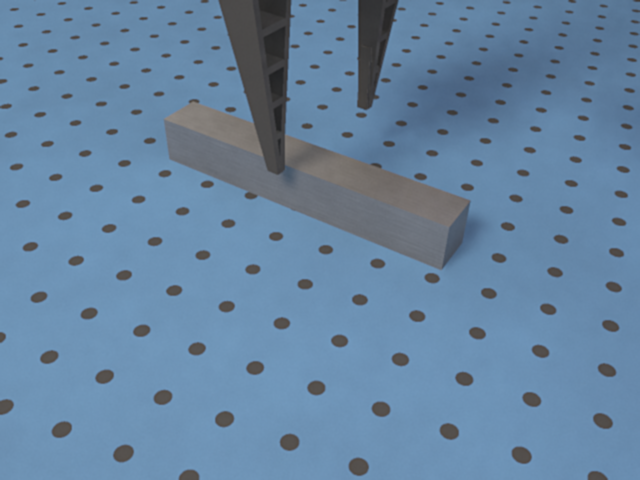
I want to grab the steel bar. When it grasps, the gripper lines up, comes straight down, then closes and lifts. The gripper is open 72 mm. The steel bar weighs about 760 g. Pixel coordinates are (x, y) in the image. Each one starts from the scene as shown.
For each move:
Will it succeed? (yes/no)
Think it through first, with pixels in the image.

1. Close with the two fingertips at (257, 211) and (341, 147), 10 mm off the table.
Way in: clear.
The fingers overlap it by 15 mm from their tips.
Width at the pads: 23 mm
Once gripped, the pads press on it head-on.
Weight: about 760 g
Center of mass: (305, 177), 3 mm horizontally from the middle of where it's gripped
The pads can hold that.
Answer: yes

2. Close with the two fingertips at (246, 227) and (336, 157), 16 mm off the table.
Way in: clear.
The fingers overlap it by 9 mm from their tips.
Width at the pads: 23 mm
Once gripped, the pads press on it head-on.
Weight: about 760 g
Center of mass: (305, 177), 5 mm horizontally from the middle of where it's gripped
The pads can hold that.
Answer: yes

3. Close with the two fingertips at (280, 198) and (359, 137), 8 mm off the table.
Way in: clear.
The fingers overlap it by 17 mm from their tips.
Width at the pads: 23 mm
Once gripped, the pads press on it head-on.
Weight: about 760 g
Center of mass: (305, 177), 3 mm horizontally from the middle of where it's gripped
The pads can hold that.
Answer: yes

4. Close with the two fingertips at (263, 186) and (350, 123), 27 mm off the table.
Way in: clear.
Between the pads: nothing. They close 2 mm short of it.
Answer: no

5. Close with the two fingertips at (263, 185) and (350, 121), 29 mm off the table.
Way in: clear.
Between the pads: nothing. They close 4 mm short of it.
Answer: no

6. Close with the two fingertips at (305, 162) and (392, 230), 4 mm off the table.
Way in: a finger hits the steel bar at (403, 194).
Answer: no
